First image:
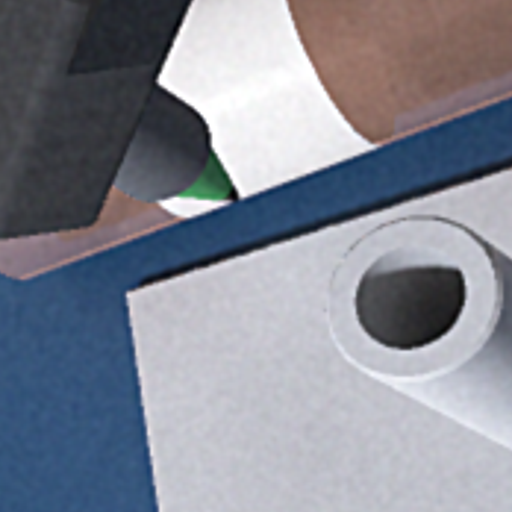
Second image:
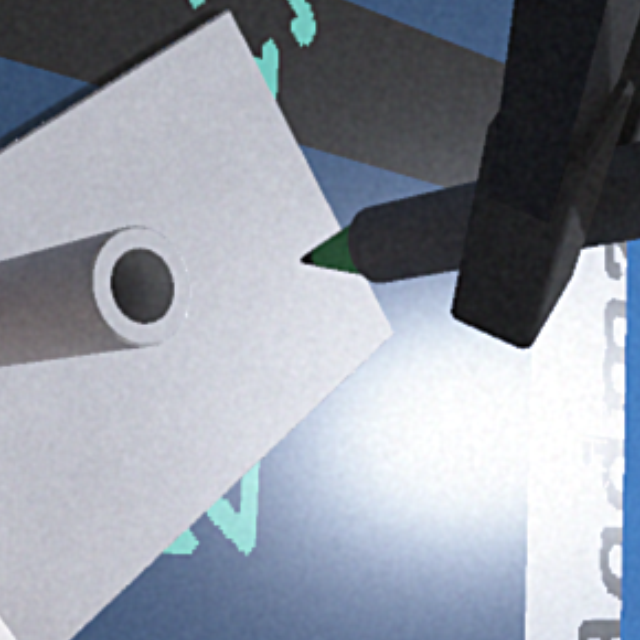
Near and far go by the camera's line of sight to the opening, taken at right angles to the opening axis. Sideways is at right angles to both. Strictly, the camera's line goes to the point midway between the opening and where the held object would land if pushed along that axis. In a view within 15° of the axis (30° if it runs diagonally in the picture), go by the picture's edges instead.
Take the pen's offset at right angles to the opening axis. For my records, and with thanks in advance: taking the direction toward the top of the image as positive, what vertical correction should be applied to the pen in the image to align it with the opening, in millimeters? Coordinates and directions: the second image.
+0.7 mm
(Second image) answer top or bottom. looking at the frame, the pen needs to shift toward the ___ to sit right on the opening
top
